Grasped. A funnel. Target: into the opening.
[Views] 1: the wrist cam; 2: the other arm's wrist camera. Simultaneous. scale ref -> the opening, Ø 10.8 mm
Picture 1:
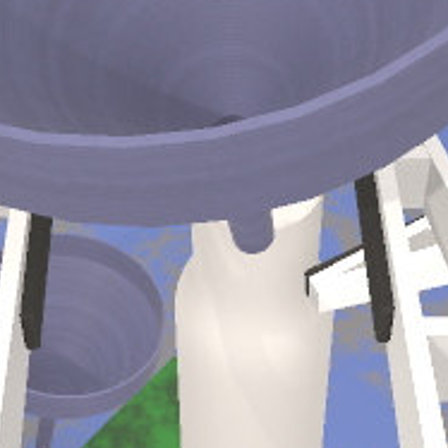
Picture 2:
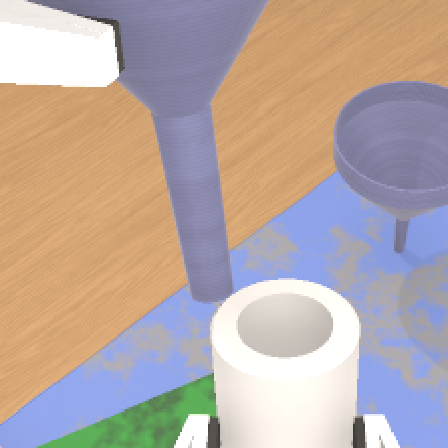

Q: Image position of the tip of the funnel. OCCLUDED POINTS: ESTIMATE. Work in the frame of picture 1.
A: [253, 234]
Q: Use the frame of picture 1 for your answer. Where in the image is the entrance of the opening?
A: [257, 175]
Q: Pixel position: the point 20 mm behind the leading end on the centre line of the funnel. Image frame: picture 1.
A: [234, 144]
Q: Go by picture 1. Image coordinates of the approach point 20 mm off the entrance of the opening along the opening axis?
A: [259, 60]
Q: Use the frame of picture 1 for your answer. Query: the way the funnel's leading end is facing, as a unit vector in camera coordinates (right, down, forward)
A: [0.13, 0.64, 0.75]
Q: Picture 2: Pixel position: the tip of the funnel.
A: [212, 291]
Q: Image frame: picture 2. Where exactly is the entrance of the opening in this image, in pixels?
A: [285, 324]
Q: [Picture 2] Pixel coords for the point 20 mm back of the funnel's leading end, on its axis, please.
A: [184, 125]
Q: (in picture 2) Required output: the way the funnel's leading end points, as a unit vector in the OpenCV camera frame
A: [0.11, 0.84, 0.54]
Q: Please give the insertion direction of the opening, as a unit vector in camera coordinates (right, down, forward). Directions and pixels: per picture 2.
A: [0.01, 0.73, 0.68]
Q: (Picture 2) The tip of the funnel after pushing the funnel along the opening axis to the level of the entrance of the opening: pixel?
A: [212, 296]
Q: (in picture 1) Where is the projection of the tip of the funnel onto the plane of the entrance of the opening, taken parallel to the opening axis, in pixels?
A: [253, 238]
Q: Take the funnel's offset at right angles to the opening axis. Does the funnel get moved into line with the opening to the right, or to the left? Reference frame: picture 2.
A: right
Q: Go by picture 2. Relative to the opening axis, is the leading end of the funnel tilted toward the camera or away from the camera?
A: Toward
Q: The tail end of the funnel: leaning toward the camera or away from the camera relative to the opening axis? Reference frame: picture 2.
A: Away
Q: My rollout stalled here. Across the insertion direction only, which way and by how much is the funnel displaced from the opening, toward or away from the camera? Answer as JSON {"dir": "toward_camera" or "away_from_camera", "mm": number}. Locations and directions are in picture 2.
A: {"dir": "away_from_camera", "mm": 5.5}
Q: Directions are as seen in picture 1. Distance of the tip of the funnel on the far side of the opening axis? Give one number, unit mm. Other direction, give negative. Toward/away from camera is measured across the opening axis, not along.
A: -9.8
